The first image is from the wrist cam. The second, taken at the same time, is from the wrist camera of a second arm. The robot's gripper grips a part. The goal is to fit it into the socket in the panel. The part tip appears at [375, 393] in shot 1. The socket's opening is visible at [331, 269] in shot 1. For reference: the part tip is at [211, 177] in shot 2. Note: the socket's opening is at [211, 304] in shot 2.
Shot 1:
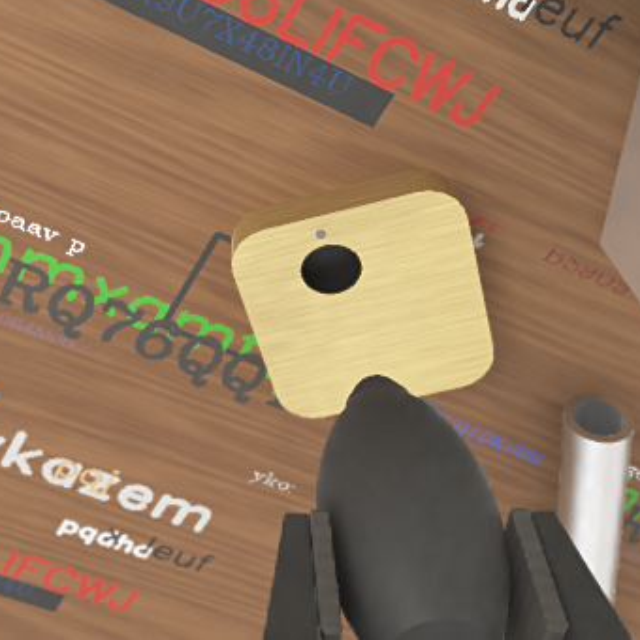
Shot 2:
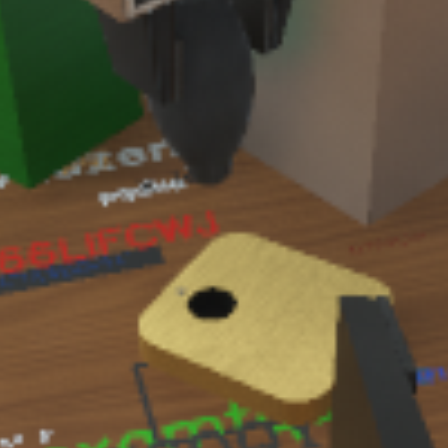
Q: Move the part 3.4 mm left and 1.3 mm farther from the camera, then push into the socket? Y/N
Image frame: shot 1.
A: No. Swing the part's rear end 6° farther from the camera, pivoting on its tip. Then make that move, and push it straight in.

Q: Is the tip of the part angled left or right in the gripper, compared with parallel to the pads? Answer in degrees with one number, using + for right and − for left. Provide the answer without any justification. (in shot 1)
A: 0
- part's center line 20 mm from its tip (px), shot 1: [399, 491]
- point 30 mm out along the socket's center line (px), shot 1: [351, 381]
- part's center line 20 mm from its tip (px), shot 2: [201, 96]
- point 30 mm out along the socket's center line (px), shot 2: [207, 204]
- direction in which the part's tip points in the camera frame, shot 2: [0.12, 0.76, 0.64]
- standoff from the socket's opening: 34.7 mm
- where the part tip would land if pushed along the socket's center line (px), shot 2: [215, 294]
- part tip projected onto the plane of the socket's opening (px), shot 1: [347, 261]

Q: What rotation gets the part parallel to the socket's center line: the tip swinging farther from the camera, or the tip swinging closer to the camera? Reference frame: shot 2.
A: farther

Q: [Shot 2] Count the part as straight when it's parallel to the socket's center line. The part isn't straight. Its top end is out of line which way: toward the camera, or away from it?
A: away
